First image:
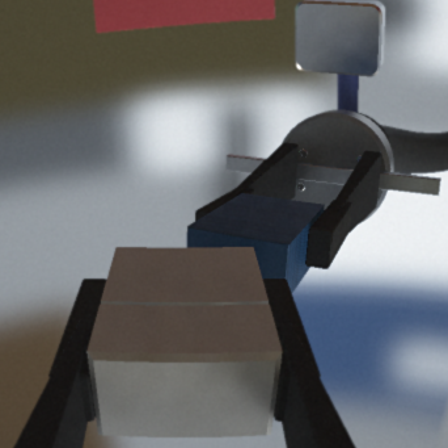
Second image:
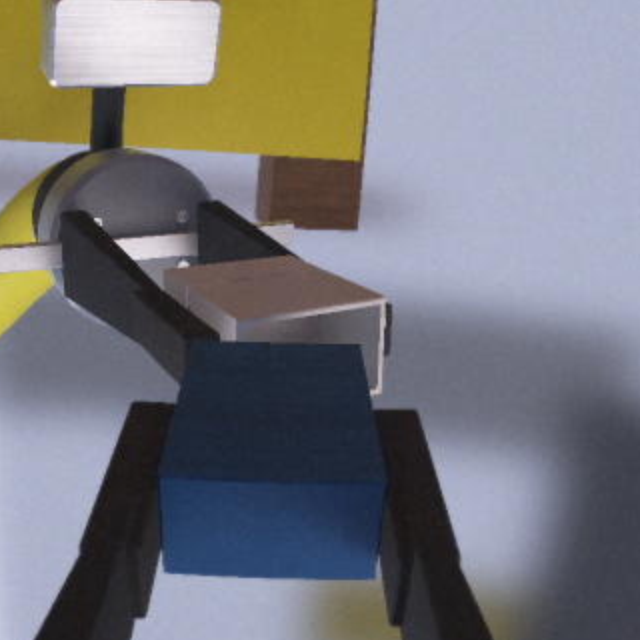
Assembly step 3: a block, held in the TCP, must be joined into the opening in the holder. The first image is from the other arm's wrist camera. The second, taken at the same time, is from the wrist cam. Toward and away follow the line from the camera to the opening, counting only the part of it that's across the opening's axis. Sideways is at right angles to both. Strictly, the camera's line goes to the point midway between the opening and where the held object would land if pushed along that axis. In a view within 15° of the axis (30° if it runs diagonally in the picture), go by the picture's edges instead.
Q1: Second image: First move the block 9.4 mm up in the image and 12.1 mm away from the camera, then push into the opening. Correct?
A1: No. Swing the block's back end 21.6° up in the image and 18.5° away from the camera, pivoting on its leading end. Then make that move, and push it straight in.
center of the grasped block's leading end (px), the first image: [234, 265]
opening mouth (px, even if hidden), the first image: [184, 284]
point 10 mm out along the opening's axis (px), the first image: [184, 268]
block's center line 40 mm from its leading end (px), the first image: [274, 229]
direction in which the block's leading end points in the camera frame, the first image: [-0.46, 0.14, -0.88]
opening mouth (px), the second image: [314, 360]
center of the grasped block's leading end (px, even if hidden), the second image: [275, 385]
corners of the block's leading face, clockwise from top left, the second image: [195, 340], [357, 345], [351, 425], [196, 421]
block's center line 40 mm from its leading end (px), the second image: [271, 499]
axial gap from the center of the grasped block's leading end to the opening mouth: 10.4 mm
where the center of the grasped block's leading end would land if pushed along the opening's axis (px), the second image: [253, 368]
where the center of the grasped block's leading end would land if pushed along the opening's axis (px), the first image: [237, 282]
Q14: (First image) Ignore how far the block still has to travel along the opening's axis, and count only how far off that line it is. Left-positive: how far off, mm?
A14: -15.3 mm
